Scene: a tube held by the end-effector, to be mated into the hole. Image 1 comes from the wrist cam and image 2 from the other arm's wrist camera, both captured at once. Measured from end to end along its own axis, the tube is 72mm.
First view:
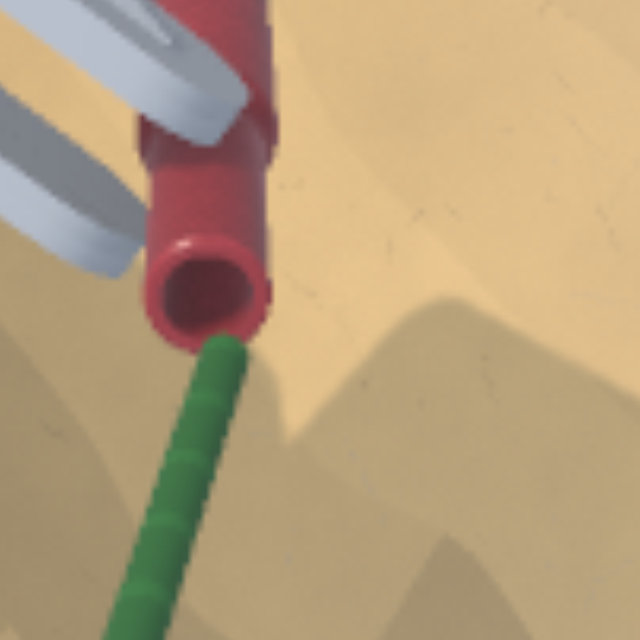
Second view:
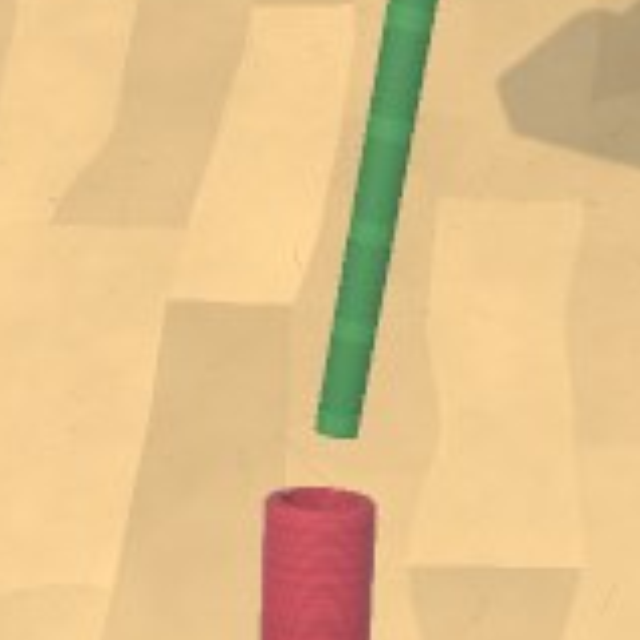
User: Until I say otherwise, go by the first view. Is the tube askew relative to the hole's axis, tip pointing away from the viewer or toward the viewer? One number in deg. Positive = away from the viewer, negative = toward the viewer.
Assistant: -3
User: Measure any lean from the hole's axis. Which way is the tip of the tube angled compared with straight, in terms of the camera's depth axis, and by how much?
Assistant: Toward the camera, 3°
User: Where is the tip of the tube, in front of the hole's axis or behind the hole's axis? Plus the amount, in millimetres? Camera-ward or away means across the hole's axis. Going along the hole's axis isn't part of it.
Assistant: 2.3 mm behind
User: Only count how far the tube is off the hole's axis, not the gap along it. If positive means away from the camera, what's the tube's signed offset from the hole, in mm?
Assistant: +2.3 mm
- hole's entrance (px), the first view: (207, 298)
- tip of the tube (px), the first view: (225, 356)
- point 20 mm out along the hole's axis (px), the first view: (207, 412)
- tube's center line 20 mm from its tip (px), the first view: (182, 488)
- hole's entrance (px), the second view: (320, 499)
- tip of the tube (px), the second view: (336, 431)
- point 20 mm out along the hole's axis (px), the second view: (329, 276)
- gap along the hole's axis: 5.8 mm
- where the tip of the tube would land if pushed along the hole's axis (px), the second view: (333, 493)
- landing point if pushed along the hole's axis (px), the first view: (224, 324)
